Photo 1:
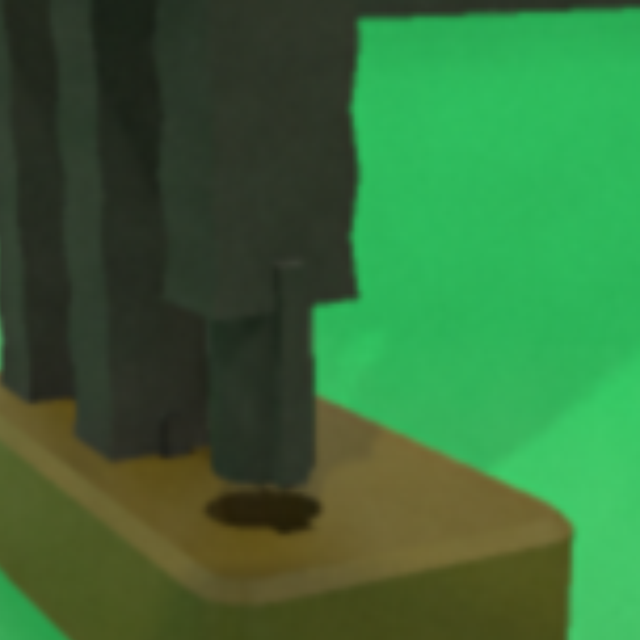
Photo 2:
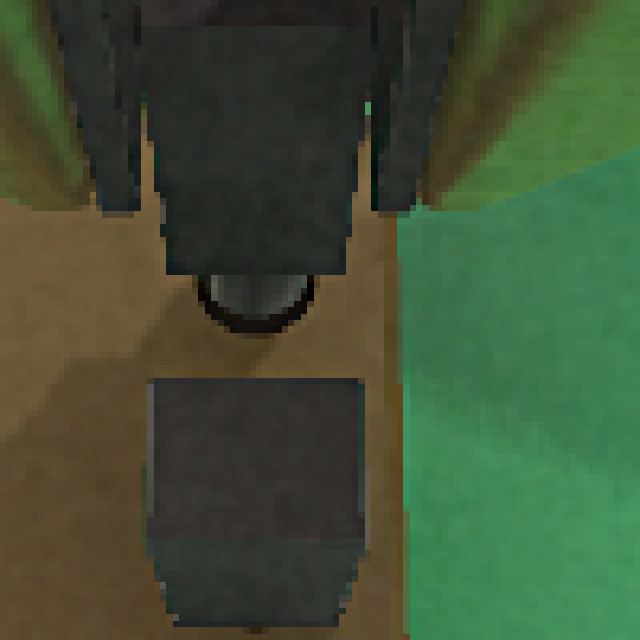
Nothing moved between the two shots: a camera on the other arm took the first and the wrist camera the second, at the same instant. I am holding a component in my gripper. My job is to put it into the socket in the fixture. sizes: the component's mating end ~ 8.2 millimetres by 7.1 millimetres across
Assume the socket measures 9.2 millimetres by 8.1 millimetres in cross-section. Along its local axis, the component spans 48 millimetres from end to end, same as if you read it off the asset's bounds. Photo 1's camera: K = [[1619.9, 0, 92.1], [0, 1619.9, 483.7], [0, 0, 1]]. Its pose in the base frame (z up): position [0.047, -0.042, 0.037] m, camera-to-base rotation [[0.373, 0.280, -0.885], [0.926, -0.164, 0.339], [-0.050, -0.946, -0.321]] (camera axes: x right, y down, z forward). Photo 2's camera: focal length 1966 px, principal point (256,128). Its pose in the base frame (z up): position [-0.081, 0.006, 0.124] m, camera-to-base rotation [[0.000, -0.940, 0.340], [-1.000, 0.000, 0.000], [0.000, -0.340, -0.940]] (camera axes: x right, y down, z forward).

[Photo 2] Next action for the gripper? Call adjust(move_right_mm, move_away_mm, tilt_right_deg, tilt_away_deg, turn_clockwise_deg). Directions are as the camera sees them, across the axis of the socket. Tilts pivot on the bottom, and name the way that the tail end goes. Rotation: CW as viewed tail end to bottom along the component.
adjust(0.0, 0.0, 0, 0, 0)
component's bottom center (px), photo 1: (262,469)
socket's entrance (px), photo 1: (263,508)
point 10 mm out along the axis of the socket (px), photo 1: (260,366)
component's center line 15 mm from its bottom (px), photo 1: (258,249)
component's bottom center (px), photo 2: (255,264)
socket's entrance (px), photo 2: (255,276)
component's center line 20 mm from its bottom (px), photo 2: (255,163)
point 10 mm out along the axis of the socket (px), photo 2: (255,232)
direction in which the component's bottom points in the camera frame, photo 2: [0.00, 0.34, 0.94]
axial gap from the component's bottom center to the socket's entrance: 2.8 mm
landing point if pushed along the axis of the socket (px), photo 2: (255,276)
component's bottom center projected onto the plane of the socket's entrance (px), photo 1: (263,508)

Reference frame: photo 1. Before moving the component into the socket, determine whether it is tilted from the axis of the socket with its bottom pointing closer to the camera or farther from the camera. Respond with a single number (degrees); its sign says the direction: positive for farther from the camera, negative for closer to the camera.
0.0

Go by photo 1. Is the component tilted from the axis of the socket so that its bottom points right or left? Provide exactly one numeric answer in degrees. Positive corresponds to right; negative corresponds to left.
0.0
